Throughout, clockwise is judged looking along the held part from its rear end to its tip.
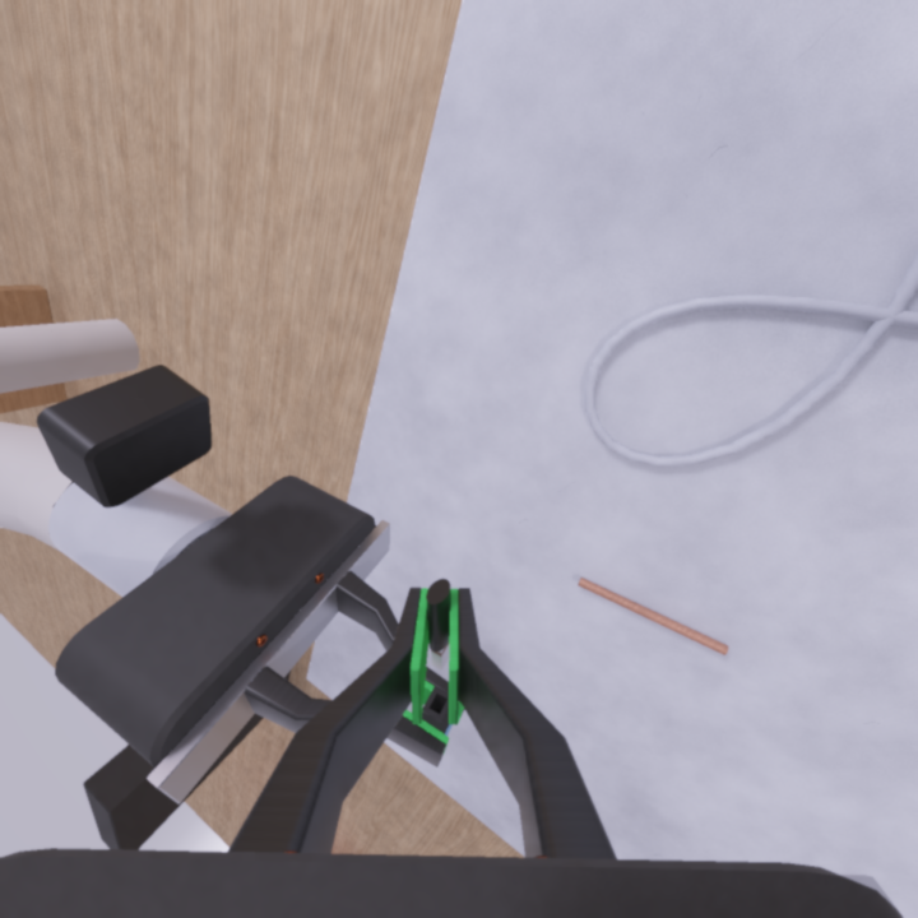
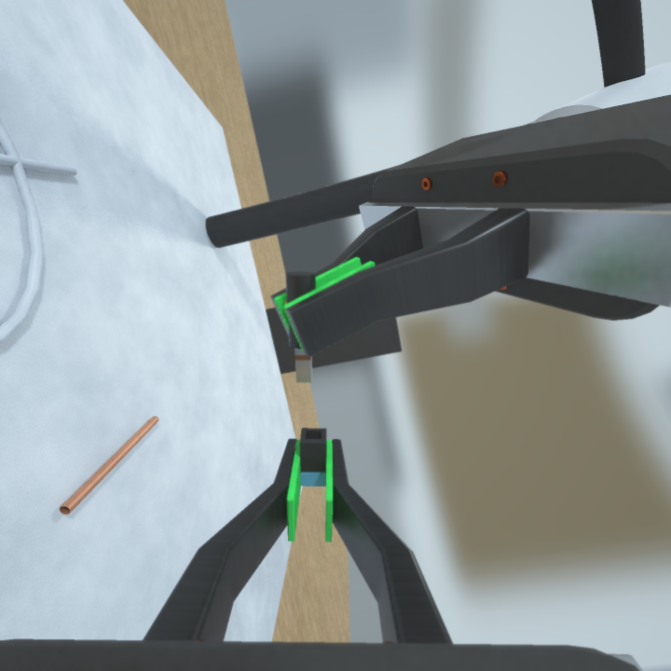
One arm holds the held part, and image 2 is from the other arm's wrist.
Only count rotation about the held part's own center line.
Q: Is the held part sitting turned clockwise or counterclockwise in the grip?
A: Clockwise

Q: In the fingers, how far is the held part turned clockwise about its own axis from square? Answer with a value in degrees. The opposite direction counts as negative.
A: 28
